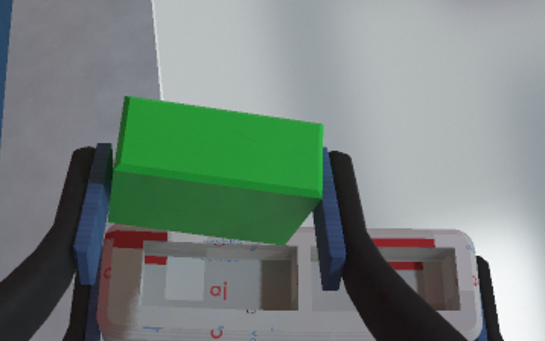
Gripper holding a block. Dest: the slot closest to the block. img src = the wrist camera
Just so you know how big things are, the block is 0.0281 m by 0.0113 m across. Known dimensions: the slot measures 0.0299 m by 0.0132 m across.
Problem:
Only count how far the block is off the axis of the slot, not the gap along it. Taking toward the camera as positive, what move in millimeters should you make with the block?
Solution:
2.7 mm
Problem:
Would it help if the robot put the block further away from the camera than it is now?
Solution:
No
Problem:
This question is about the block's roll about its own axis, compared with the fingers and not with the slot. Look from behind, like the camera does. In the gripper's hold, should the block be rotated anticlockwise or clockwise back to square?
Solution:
It should be rotated anticlockwise by 3 degrees.
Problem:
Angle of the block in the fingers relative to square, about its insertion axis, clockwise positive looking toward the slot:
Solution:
+3°
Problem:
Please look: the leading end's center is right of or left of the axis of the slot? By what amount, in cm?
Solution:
0.52 cm left
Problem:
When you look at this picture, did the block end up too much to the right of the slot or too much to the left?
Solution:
left
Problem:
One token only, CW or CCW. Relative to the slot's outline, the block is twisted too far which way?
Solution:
CW
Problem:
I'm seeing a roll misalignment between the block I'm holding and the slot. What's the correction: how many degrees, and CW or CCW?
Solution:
3° CCW
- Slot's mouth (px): (220, 275)
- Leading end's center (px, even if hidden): (199, 203)
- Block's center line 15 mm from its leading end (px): (215, 164)
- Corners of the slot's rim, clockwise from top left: (143, 240), (297, 245), (298, 310), (138, 305)
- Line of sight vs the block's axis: 23°
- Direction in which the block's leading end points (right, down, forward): [-0.06, 0.47, 0.88]
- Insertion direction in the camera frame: [0.06, 0.52, 0.85]
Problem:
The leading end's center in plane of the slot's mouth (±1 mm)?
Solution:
No
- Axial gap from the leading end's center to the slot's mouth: 2.62 cm
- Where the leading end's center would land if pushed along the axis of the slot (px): (194, 258)
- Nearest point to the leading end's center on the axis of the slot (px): (230, 222)
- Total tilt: 7°
